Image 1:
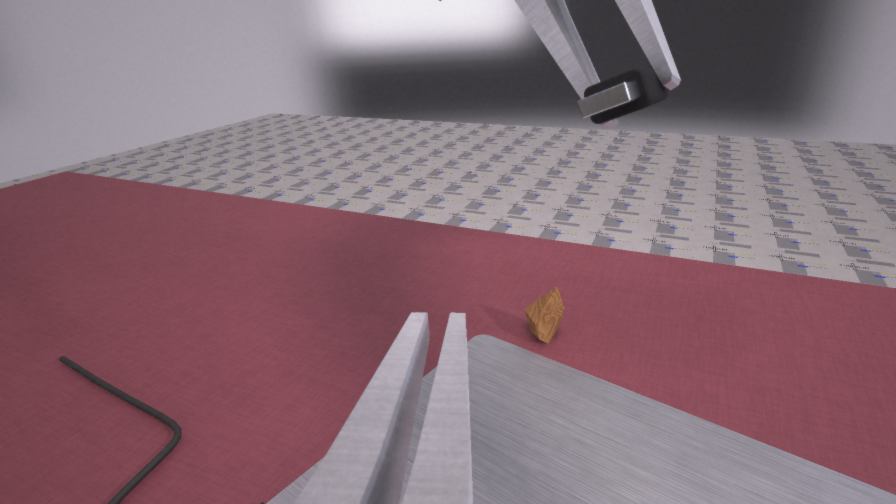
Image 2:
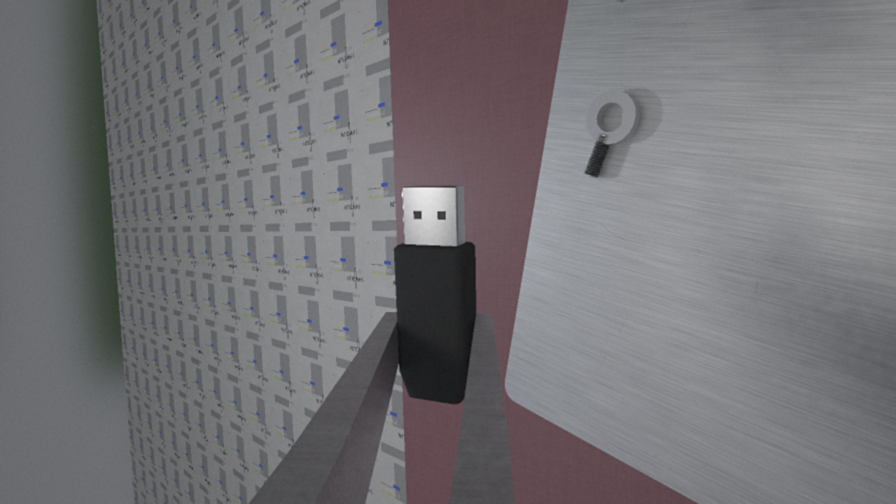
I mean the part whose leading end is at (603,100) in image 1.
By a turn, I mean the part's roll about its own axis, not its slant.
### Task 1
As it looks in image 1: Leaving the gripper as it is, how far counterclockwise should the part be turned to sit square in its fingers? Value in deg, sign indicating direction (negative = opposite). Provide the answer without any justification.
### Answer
14.1
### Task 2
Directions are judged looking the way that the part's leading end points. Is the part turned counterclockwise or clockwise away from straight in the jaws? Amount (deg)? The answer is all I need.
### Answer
counterclockwise, 14.1°
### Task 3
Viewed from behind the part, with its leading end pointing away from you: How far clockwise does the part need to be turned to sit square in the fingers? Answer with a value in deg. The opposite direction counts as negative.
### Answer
14.1
